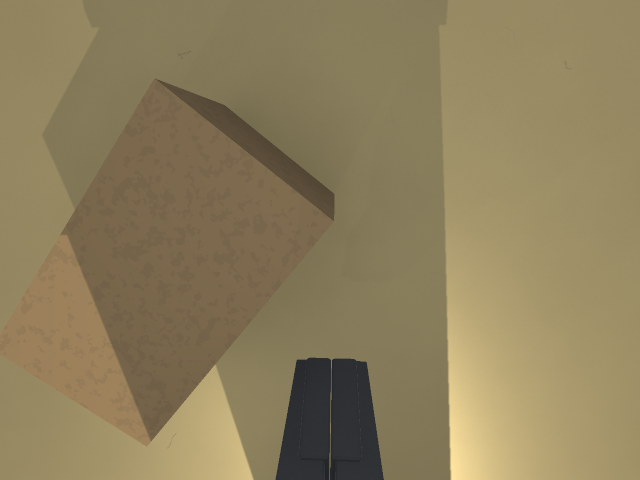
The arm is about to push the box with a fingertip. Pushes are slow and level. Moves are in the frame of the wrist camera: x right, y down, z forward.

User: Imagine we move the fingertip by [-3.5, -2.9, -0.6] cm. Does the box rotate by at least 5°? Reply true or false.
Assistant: false
